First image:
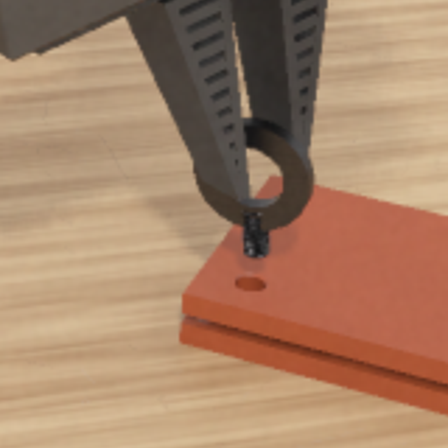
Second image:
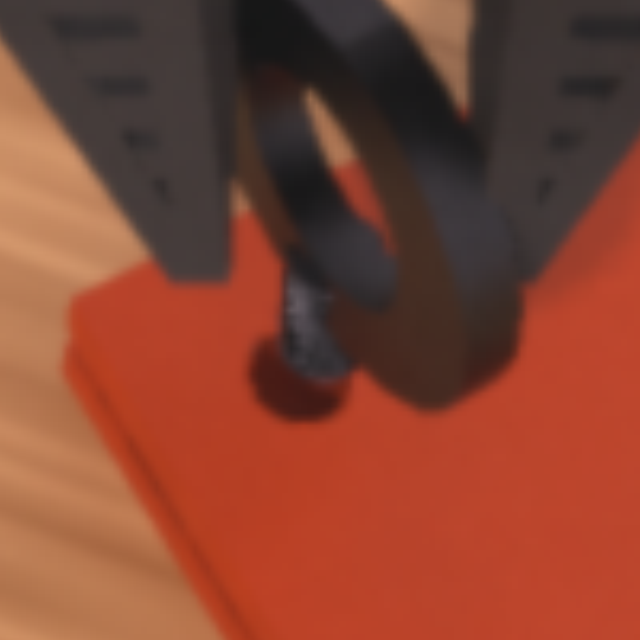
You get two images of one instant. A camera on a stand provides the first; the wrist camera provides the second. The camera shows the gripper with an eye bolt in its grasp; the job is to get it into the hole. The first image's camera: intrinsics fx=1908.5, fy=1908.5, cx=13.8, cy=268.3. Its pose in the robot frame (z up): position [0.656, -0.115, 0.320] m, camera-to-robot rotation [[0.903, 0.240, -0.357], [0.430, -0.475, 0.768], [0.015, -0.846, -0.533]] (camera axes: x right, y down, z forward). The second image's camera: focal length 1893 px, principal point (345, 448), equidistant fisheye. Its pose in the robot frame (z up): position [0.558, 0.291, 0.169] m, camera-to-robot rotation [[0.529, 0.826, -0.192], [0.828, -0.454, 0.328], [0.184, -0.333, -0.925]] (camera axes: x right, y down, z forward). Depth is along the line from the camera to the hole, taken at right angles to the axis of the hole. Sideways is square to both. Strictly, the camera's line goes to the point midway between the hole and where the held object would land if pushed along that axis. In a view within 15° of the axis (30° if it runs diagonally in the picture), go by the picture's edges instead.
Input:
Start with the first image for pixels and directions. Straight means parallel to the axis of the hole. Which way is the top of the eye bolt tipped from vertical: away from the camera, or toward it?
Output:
toward

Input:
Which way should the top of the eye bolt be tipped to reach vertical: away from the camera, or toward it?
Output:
away

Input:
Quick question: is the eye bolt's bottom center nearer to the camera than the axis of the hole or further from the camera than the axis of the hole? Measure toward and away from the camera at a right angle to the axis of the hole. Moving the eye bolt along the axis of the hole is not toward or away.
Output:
nearer
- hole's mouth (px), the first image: (250, 282)
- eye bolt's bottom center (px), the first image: (256, 252)
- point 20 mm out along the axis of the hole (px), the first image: (255, 224)
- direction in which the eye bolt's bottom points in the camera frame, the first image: [0.10, 0.83, 0.55]
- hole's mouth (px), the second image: (302, 372)
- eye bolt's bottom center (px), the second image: (324, 339)
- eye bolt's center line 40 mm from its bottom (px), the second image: (365, 65)
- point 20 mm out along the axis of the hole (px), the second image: (344, 277)
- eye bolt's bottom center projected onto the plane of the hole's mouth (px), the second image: (301, 389)
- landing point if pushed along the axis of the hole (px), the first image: (253, 285)

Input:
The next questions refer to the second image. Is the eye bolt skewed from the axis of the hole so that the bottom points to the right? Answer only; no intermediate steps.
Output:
yes

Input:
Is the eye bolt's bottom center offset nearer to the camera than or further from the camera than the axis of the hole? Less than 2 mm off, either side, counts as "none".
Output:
none

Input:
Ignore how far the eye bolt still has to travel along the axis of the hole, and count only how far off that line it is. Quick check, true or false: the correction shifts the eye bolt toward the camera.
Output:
False
